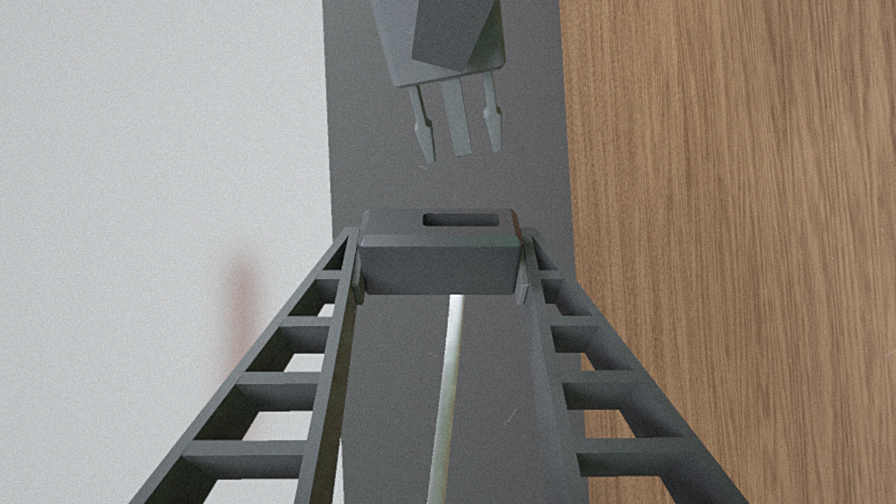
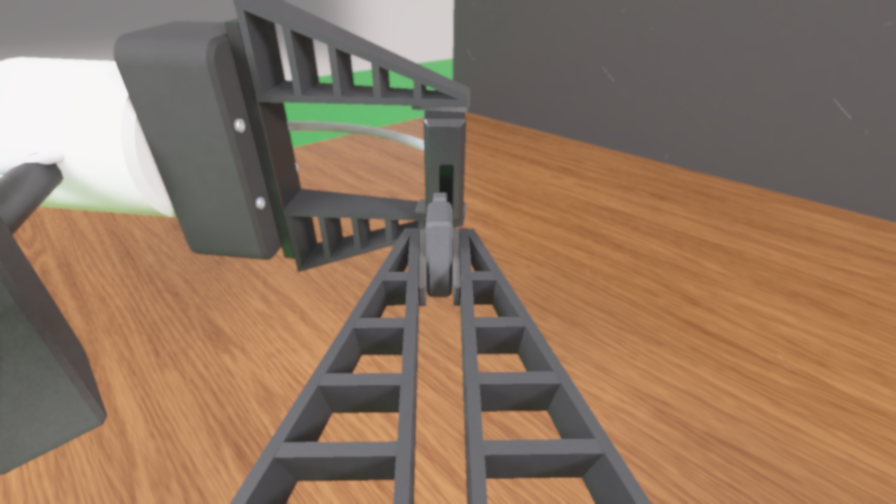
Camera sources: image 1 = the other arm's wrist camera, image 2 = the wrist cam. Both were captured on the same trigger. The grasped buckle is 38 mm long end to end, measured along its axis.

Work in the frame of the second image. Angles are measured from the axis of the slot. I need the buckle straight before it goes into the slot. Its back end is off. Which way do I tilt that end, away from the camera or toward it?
Away from the camera.

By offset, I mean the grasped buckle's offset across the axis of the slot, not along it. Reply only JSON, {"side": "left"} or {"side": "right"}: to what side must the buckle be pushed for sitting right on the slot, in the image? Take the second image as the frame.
{"side": "right"}

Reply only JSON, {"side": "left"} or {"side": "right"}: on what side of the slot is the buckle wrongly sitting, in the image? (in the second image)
{"side": "left"}
